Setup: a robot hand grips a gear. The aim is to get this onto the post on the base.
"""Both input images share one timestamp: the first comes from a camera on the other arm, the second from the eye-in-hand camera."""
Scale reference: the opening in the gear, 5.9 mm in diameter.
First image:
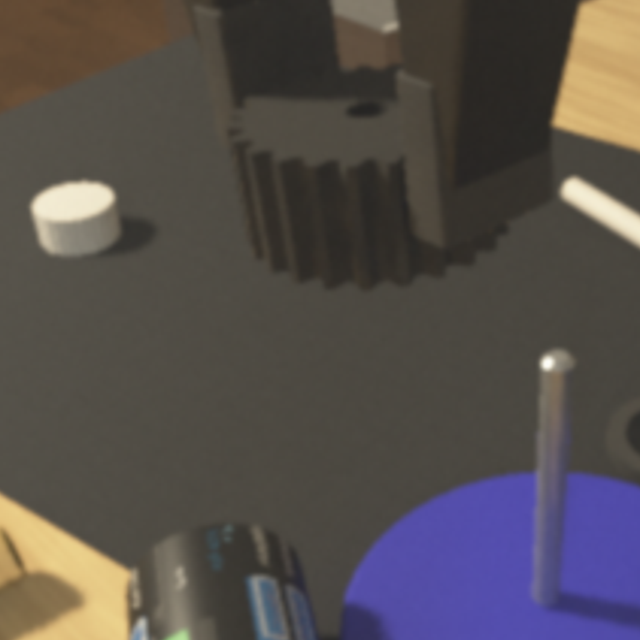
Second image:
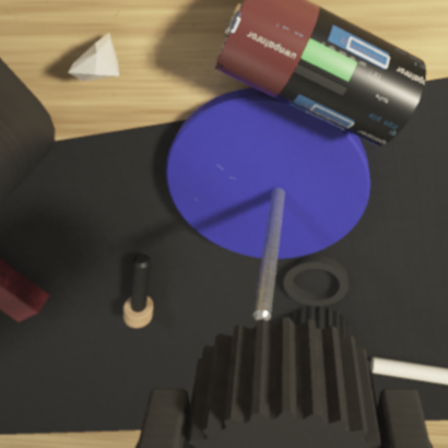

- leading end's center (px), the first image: (380, 225)
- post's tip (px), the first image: (558, 356)
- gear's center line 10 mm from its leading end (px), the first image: (372, 158)
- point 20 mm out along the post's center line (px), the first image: (563, 252)
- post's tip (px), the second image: (261, 318)
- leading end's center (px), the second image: (283, 372)
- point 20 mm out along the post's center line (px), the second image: (252, 385)
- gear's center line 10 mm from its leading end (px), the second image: (283, 423)
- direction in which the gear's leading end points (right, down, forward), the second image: [0.00, -0.51, 0.86]
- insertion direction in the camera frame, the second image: [0.08, -0.51, 0.85]
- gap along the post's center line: 32.0 mm
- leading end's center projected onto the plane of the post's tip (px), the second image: (292, 255)
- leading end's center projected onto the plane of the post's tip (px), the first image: (391, 403)
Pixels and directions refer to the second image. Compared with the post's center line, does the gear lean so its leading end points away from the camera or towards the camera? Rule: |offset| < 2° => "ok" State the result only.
ok
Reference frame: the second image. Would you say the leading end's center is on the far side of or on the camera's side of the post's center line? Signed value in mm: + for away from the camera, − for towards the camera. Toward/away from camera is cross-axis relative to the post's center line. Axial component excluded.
-28.7
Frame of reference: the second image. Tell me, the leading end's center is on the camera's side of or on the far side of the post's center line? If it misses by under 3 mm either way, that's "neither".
camera's side
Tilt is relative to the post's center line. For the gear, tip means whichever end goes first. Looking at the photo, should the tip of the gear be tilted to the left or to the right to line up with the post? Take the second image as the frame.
To the right.
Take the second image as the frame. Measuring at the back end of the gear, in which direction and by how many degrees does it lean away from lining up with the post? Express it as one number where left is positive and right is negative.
-4°
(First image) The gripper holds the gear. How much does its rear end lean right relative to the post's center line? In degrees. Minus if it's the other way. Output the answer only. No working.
-3
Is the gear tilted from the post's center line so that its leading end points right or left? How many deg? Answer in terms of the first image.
3° right
